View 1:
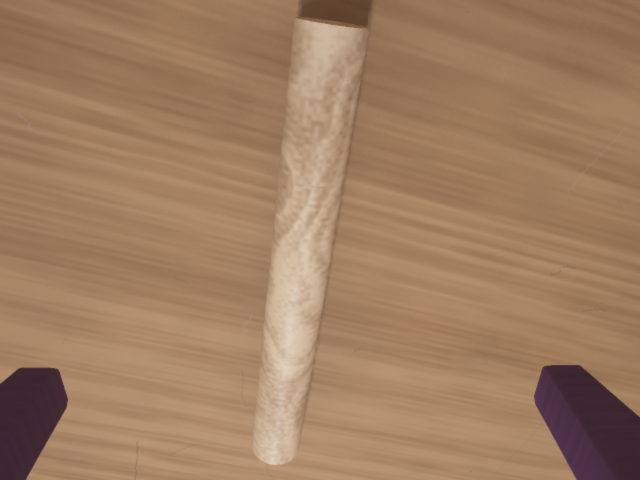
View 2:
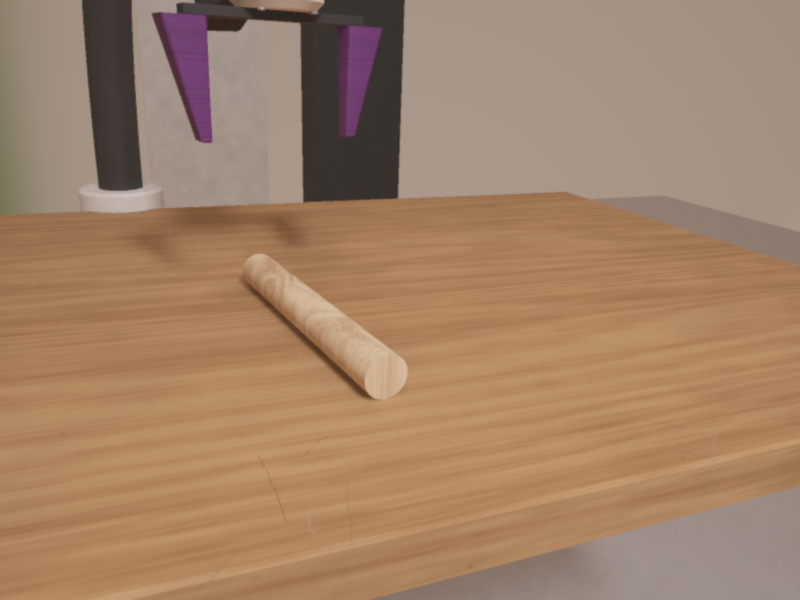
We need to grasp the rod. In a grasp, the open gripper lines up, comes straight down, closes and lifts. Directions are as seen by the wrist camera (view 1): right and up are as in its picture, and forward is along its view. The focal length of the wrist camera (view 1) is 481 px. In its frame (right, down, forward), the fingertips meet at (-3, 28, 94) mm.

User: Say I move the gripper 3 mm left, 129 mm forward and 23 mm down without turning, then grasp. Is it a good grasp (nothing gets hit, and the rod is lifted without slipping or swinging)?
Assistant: Yes

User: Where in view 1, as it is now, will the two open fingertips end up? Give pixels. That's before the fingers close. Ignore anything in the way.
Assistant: (207, 350) and (407, 349)

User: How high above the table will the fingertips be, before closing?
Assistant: 13 mm

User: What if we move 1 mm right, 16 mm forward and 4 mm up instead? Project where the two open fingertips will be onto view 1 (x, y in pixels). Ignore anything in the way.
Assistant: (105, 345) and (509, 344)

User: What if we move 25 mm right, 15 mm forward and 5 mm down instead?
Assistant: (210, 388) and (616, 385)

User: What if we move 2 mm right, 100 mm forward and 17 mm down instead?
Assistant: (202, 351) and (431, 350)
